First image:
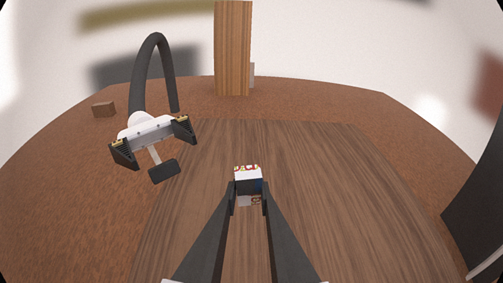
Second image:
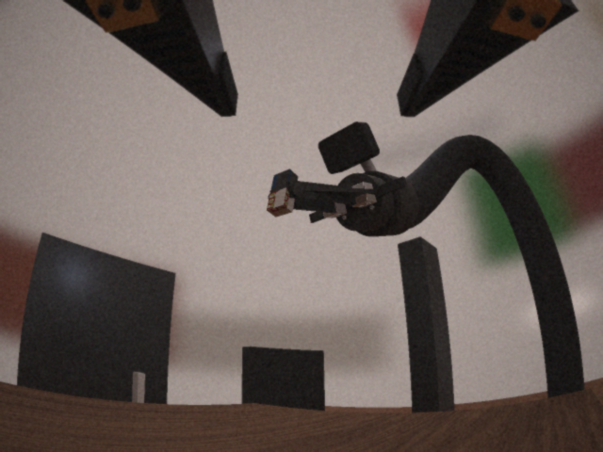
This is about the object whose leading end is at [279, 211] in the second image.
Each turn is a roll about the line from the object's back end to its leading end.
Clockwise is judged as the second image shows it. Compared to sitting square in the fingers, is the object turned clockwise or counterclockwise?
clockwise

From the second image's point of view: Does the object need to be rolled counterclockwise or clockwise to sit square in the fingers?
counterclockwise

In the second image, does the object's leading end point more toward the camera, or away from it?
toward

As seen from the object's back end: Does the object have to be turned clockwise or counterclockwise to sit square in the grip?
clockwise

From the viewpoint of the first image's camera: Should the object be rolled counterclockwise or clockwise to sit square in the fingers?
clockwise
